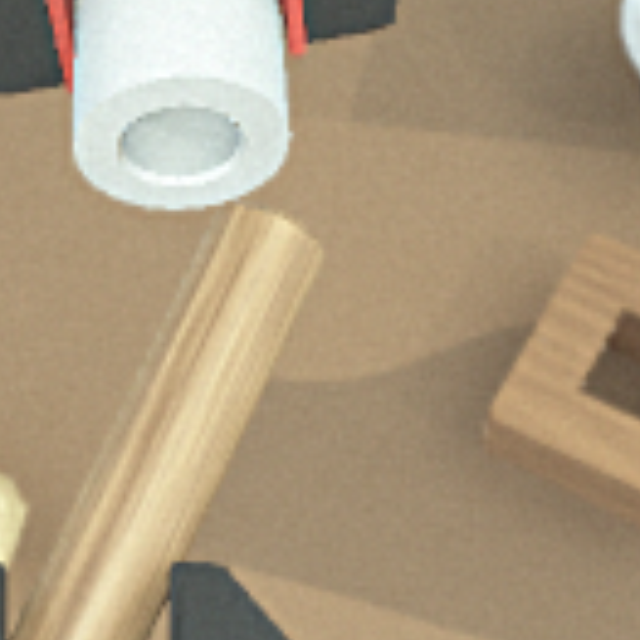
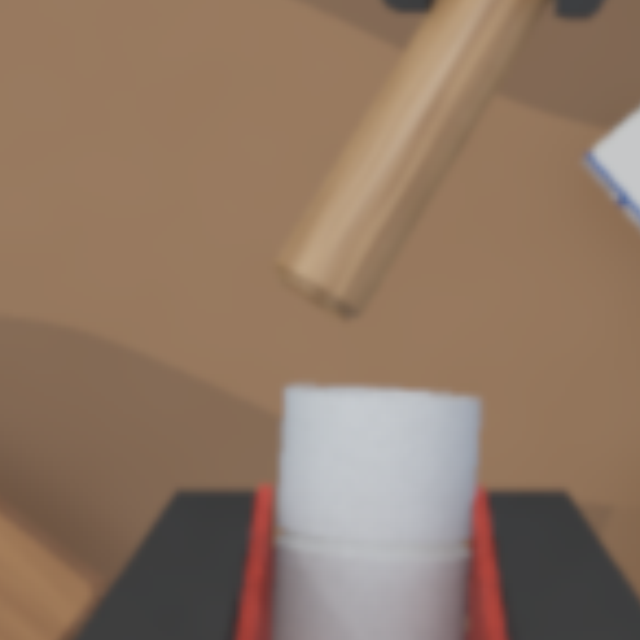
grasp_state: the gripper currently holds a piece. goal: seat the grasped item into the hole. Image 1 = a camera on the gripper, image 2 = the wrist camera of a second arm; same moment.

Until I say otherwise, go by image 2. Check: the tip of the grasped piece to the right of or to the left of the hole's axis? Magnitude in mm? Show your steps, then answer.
Leading end at [312, 299], hole at [383, 393]
Gap along the axis ≈ 7.2 mm
Pushed straight in, it lands at [306, 388]
Its miss has a component of 77.1 px to the left
Scale that way ≈ 12.3 px/mm
Offset = 77.1 / 12.3 = 6.3 mm
Final answer: left, 6.3 mm
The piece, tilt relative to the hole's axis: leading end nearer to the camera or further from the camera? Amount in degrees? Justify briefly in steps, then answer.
If it were straight, the piece would be seen about 90° from end-on
It's seen about 95° from end-on
Its back end leans 95 - 90 = 5° further from the camera, so its leading end points nearer to the camera
Final answer: nearer, 5°
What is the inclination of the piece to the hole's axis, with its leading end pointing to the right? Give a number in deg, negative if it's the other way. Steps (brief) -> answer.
Leading end at [312, 299]
20 mm back along its center line: [435, 96]
If it were straight, that would be at [328, 59]
The difference has a component of 109.8 px to the right
At about 12.02 px/mm, that's 109.8 / 12.02 = 9.1 mm
Its back end leans asin(9.1 / 20) = 27° that way, so its leading end points to the left
Final answer: -27
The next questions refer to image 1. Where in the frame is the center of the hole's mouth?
[181, 147]
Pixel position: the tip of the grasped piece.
[273, 227]
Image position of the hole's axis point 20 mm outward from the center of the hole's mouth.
[190, 392]
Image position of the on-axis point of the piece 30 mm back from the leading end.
[91, 612]
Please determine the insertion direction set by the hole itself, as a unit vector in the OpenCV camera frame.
[0.00, -0.91, 0.41]
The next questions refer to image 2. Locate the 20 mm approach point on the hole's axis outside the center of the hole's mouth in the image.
[398, 149]
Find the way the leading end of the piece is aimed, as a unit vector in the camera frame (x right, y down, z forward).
[-0.51, 0.84, -0.17]
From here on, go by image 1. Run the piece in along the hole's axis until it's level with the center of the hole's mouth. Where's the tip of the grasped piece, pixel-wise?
[267, 144]
